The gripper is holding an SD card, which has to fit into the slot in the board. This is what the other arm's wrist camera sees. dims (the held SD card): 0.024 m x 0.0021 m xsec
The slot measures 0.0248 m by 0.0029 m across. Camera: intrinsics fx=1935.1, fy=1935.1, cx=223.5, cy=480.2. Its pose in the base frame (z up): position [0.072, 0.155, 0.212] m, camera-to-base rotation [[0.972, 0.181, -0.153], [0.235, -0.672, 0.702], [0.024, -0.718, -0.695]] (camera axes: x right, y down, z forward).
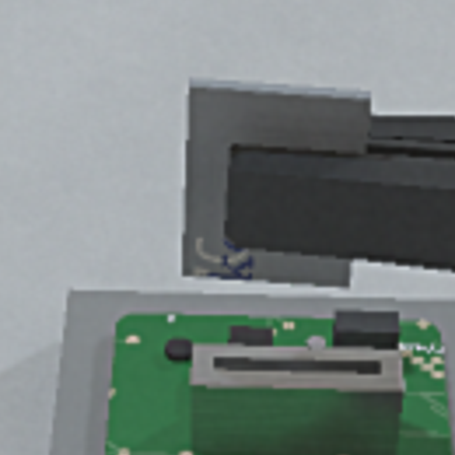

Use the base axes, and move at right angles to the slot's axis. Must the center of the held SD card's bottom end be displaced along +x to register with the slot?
Yes
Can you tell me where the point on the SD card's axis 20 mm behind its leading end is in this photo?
(274, 163)
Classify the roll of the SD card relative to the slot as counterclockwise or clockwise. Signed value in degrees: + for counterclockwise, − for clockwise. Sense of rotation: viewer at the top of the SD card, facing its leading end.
-3
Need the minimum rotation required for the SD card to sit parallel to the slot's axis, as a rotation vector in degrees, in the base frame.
[-1, -1, 0]
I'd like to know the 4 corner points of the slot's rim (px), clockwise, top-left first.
(213, 356), (381, 361), (381, 374), (213, 369)
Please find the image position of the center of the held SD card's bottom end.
(265, 278)
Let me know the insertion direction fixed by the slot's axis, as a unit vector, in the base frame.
[0.00, 0.00, -1.00]
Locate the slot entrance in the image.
(297, 365)
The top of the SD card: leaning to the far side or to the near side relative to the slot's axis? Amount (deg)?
Near side, 1 degree
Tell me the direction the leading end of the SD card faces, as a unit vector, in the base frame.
[-0.02, 0.01, -1.00]
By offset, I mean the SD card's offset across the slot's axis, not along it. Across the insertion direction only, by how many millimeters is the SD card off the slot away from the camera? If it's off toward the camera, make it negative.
+1.2 mm
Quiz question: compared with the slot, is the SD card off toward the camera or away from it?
Away from it
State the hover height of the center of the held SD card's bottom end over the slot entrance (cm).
1.49 cm
